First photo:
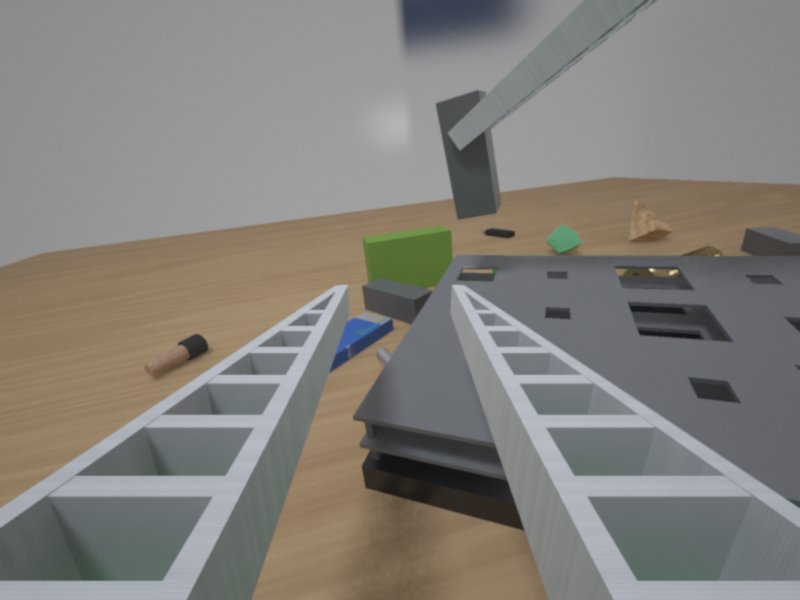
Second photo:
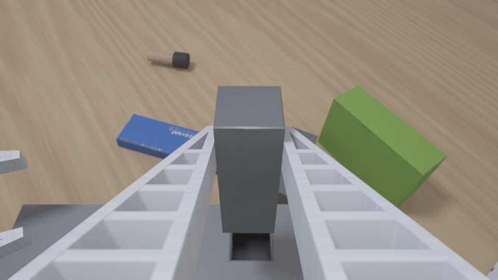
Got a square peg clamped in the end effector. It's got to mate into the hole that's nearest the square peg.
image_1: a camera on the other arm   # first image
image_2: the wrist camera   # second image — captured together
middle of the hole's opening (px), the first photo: [477, 273]
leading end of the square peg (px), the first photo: [480, 212]
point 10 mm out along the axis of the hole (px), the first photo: [476, 259]
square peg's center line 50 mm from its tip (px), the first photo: [465, 123]
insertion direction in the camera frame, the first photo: [0.13, 0.89, 0.43]
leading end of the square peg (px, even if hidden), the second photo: [248, 211]
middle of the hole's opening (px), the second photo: [251, 239]
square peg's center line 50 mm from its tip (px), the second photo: [249, 134]
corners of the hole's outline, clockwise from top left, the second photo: [231, 220], [271, 220], [272, 259], [230, 259]
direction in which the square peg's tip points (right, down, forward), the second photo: [-0.01, 0.72, 0.70]
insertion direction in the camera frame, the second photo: [0.00, 0.62, 0.79]
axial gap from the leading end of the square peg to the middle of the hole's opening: 41 mm
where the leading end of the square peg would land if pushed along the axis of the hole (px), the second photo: [248, 245]
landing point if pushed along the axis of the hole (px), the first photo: [481, 274]

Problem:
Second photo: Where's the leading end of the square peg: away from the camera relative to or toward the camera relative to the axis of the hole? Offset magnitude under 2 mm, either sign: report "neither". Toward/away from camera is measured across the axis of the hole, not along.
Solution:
toward

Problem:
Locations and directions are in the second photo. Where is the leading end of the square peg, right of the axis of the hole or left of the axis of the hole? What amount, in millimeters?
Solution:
left, 2 mm

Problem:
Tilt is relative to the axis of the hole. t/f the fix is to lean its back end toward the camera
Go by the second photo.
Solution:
true

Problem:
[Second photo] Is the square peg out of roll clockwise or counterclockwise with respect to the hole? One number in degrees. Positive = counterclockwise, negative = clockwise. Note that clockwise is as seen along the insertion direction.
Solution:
0

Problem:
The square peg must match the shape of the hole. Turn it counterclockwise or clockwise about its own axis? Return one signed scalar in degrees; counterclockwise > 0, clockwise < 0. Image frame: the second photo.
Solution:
0

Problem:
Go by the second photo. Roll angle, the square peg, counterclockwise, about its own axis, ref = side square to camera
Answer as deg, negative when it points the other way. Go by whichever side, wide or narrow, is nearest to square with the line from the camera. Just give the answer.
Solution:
0
